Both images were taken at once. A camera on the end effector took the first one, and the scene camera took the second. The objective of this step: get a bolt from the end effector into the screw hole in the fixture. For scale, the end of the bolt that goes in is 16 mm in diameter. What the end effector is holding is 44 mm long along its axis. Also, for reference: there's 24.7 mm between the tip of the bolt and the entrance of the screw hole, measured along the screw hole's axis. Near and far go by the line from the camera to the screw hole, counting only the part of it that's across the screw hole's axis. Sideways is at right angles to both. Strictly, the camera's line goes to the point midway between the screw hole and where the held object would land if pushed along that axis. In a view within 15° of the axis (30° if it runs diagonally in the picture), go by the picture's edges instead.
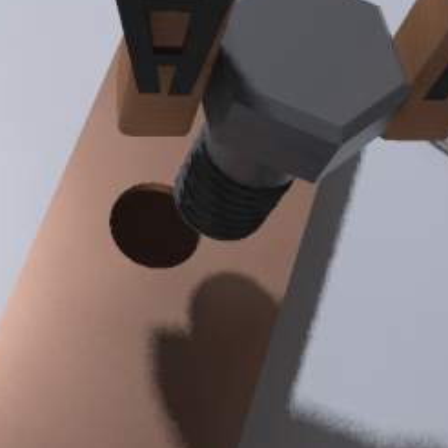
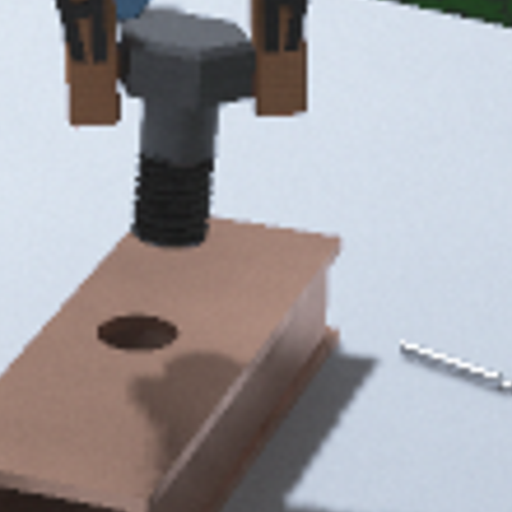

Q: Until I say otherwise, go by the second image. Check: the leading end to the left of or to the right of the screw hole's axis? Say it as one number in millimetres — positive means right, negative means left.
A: 6

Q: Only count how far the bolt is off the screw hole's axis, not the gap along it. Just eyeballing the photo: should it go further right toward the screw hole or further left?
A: It should go further left.

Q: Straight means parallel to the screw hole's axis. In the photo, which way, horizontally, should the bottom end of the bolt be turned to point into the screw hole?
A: Right

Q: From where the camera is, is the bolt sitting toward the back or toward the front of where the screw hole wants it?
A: front

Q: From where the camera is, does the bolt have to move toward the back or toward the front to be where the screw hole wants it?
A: back

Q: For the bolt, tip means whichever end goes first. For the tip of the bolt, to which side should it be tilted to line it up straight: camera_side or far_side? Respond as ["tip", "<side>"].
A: ["tip", "far_side"]

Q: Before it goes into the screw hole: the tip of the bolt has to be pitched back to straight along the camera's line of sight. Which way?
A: Away from the lens
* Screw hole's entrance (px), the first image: (155, 224)
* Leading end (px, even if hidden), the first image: (219, 199)
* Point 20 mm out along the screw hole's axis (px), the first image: (175, 179)
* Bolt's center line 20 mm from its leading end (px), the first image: (258, 136)
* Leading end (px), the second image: (169, 236)
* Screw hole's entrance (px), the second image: (137, 332)
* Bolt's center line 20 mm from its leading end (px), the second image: (177, 142)
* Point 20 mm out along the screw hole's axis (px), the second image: (138, 245)
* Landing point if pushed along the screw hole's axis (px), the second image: (167, 345)
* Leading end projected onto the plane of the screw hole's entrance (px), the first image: (190, 254)

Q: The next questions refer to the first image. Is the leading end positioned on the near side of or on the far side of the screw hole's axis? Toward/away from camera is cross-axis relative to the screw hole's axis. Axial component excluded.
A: Near side

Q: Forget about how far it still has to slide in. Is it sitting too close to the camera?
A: Yes

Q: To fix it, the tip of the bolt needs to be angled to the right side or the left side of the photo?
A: It needs to be angled to the right side.
